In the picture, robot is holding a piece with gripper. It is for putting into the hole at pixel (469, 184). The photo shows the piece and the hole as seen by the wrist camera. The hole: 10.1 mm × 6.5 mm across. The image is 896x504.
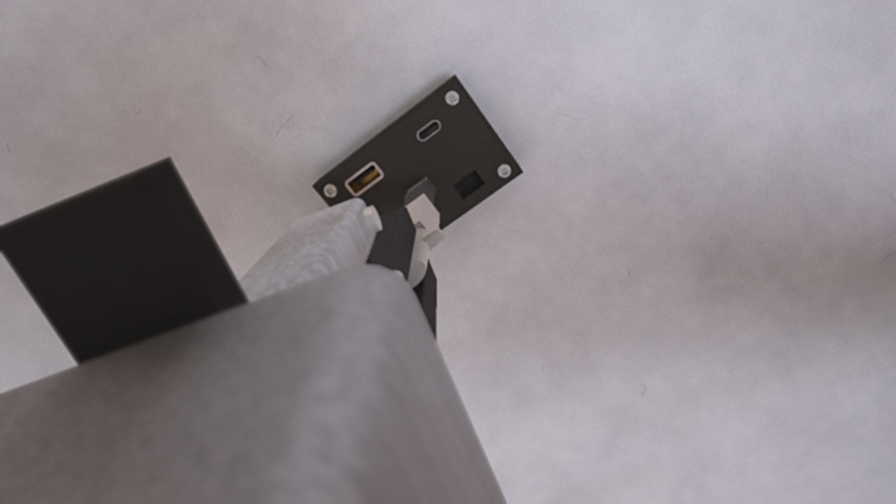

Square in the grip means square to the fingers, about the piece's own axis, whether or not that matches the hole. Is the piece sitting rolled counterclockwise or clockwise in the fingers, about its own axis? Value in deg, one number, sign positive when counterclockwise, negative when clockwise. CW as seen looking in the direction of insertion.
+15
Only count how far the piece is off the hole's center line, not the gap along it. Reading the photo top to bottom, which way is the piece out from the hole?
Toward the bottom
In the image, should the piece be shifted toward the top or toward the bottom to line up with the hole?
Toward the top
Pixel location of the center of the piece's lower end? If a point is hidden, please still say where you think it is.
(421, 188)
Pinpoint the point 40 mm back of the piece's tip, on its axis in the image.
(415, 218)
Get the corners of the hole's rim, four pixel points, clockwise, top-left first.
(453, 185), (474, 170), (484, 183), (463, 199)
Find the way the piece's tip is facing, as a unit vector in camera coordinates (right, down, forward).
[0.00, -0.34, 0.94]
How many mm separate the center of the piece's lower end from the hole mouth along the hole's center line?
Unclear from nearly end-on: probably 0 to 3 mm. A side view would help.
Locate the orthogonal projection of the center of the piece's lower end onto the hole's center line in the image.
(469, 185)
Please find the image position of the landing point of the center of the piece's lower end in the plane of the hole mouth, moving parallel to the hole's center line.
(421, 188)
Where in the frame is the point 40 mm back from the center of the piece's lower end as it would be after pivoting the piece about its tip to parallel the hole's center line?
(415, 218)
